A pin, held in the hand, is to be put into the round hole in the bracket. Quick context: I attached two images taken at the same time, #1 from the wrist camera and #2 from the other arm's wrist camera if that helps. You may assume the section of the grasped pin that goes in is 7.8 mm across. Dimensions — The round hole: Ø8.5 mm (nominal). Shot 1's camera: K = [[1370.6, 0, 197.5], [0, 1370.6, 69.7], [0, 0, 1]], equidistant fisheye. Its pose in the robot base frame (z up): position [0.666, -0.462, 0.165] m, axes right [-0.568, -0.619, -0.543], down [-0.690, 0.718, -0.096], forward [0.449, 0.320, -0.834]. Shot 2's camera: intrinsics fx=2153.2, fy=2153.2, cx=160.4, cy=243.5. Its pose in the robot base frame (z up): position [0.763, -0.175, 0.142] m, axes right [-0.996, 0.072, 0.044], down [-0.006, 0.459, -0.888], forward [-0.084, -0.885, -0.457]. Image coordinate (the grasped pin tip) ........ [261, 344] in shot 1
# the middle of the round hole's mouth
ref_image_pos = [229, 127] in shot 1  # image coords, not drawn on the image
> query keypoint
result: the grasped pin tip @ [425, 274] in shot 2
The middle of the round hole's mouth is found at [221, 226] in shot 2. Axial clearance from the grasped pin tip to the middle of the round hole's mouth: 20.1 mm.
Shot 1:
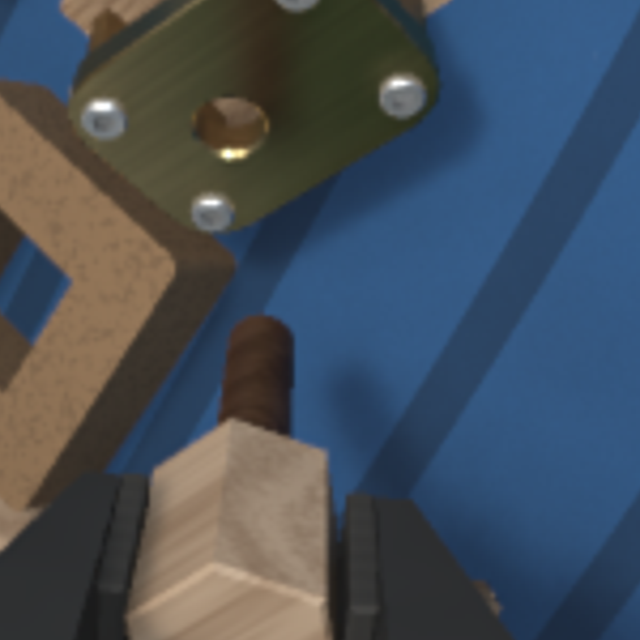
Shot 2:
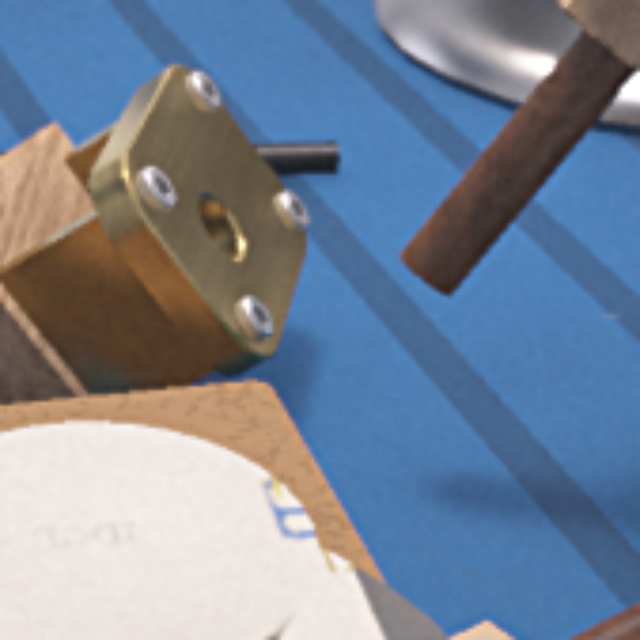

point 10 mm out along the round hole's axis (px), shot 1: [226, 182]
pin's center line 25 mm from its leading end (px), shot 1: [251, 453]
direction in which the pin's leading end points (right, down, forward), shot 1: [0.08, -0.26, 0.96]
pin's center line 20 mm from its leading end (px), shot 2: [535, 141]
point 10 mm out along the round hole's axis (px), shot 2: [288, 187]
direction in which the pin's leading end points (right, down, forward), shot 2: [-0.59, 0.76, 0.27]
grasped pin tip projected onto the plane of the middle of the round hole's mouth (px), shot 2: [285, 351]
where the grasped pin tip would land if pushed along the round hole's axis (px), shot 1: [264, 227]

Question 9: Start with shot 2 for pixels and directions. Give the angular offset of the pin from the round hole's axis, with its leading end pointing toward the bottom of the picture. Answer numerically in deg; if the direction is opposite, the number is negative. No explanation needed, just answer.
21

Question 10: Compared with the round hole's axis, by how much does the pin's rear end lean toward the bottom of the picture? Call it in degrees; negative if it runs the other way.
-21

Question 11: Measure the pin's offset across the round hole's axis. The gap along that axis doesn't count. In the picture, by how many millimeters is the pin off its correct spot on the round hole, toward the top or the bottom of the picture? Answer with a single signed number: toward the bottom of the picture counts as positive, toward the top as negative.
+16.9 mm

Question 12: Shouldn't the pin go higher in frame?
Yes

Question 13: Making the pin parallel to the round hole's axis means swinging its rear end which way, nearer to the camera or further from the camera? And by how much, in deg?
nearer, 7°

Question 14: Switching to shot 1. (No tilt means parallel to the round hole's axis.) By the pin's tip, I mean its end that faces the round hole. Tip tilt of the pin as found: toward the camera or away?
As found, the tip is tilted 22° away from the camera.

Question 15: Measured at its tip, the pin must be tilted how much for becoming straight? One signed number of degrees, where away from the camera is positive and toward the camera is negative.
-22°
